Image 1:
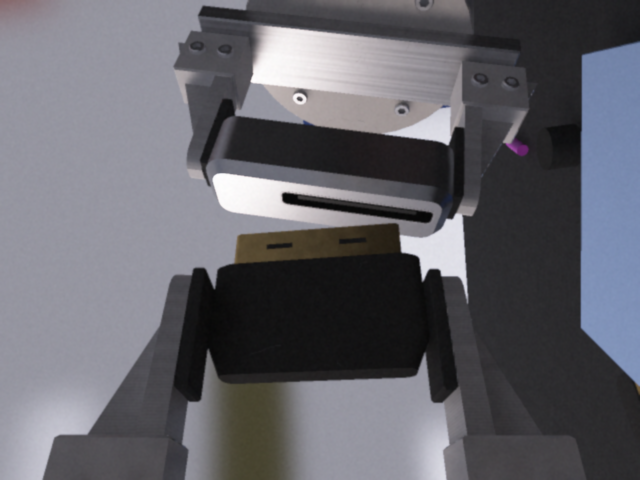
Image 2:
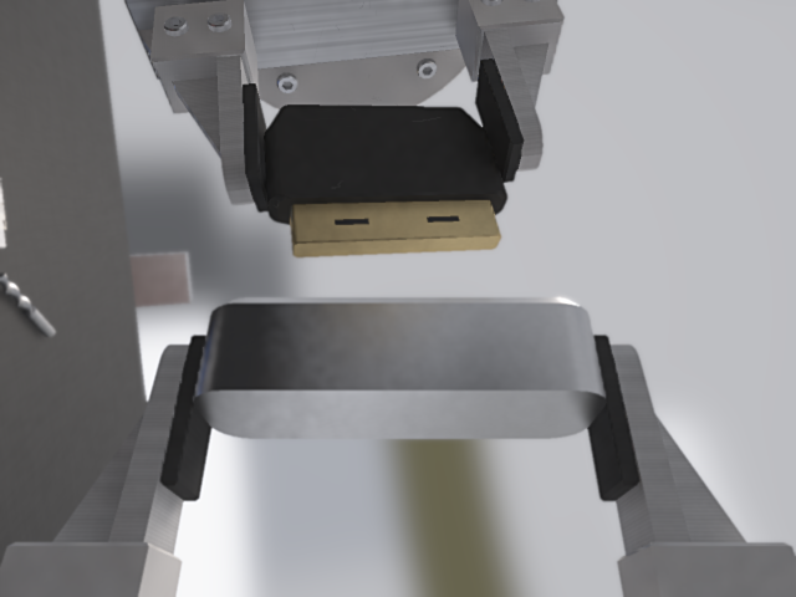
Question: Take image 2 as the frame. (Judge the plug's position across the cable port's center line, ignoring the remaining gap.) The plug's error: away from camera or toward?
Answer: Toward the camera.
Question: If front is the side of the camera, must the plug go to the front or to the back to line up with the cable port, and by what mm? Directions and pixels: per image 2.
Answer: To the back, 4.3 mm.
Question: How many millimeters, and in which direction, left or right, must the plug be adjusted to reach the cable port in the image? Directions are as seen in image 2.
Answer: 7.1 mm, left
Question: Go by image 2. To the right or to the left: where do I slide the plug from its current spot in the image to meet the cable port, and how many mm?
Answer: To the left, 7.1 mm
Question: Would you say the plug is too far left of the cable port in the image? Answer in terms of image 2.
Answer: No
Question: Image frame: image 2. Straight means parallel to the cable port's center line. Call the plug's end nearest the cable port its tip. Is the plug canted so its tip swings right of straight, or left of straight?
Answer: Right
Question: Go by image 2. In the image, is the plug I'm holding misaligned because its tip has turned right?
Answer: Yes
